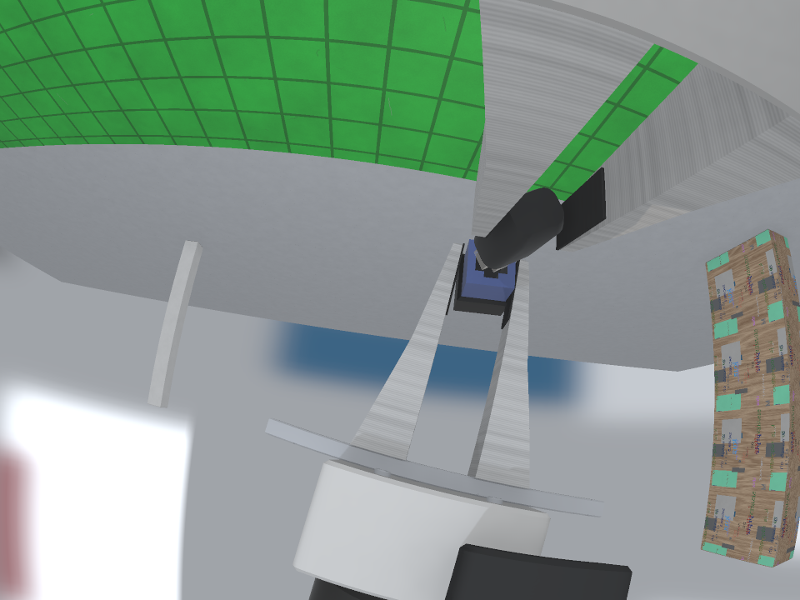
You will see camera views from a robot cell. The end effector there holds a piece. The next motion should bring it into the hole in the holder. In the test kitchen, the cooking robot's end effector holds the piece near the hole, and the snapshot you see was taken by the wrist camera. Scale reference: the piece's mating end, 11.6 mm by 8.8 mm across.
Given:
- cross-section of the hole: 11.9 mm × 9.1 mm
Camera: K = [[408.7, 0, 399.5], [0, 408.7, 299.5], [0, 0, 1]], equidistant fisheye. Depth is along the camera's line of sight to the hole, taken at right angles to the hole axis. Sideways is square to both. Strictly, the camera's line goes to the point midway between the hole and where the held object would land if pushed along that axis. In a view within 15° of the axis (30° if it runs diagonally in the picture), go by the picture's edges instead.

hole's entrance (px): (491, 263)
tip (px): (492, 255)
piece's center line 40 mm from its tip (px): (531, 216)
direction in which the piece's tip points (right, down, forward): [-0.03, 0.14, 0.99]
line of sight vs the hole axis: 24.5°
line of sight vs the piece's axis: 20.4°
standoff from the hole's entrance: 0.0092 m
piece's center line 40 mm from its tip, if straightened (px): (519, 193)
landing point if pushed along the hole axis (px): (488, 265)
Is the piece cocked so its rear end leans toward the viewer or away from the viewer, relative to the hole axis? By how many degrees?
toward, 6.4°
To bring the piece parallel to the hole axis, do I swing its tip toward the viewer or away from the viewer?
toward
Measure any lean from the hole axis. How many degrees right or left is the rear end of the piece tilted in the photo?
7.2° right.
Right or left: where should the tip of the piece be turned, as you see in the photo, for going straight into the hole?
right
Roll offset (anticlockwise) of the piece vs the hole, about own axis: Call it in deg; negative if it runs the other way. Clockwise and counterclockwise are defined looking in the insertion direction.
30.8
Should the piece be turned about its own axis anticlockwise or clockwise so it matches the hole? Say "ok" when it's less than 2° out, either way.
clockwise
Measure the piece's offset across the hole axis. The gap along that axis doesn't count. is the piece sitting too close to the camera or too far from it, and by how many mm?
too close to the camera, 1.3 mm
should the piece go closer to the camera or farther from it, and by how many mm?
farther from the camera, 1.3 mm
